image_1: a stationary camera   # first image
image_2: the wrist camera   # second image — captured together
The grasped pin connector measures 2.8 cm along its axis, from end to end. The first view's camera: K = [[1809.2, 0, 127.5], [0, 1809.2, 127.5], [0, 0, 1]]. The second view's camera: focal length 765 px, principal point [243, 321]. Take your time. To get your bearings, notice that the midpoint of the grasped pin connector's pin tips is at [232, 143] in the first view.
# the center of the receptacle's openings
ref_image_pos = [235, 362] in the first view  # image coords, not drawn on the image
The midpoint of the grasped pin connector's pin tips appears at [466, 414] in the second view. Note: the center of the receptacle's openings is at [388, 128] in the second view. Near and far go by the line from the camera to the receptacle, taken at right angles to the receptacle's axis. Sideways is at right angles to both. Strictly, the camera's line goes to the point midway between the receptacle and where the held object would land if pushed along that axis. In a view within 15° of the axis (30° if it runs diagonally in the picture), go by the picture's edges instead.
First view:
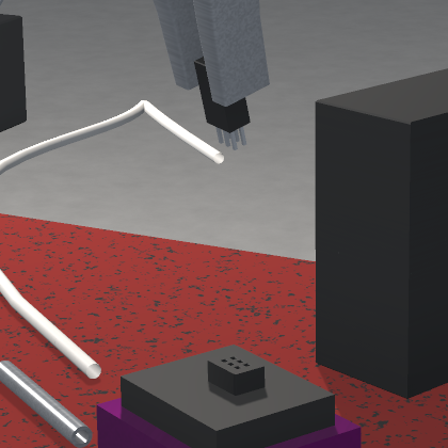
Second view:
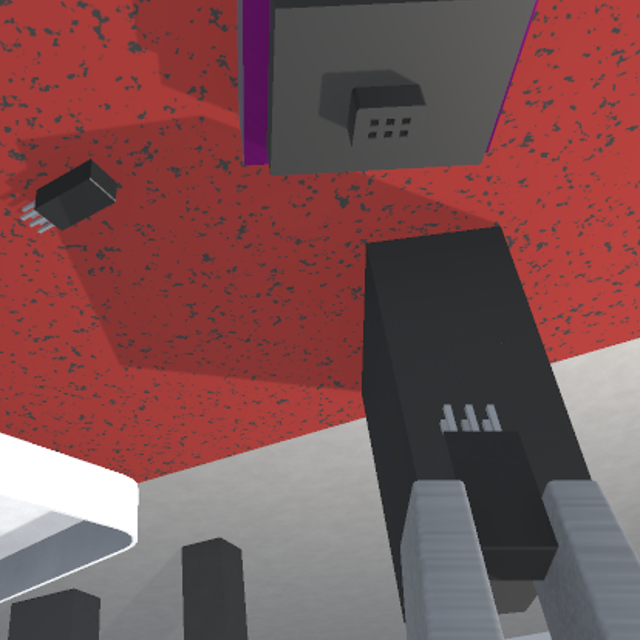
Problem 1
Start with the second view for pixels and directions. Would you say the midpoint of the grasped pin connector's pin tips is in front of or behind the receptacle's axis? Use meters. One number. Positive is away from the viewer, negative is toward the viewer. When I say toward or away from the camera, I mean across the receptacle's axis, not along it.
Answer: 0.0001

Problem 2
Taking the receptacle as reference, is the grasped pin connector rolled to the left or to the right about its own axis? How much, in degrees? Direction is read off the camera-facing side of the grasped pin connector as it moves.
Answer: 0 deg

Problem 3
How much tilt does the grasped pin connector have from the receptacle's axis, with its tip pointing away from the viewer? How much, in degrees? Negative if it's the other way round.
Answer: 16

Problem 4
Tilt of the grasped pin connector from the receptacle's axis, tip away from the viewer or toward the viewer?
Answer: Away
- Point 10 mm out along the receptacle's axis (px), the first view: [235, 332]
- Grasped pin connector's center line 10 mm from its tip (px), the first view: [226, 114]
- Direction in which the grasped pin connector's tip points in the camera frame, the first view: [0.20, 0.87, 0.45]
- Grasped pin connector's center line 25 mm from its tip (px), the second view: [503, 543]
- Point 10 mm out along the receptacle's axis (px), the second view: [397, 160]
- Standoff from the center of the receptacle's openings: 0.0710 m
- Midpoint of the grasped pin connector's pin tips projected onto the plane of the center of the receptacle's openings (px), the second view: [388, 129]
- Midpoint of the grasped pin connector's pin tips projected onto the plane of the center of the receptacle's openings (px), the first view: [236, 362]

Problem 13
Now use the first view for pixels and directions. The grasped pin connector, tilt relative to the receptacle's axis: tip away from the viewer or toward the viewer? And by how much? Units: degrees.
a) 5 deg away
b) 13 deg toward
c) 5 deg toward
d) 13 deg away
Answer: d

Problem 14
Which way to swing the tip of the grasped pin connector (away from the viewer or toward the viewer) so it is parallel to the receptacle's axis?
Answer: Toward
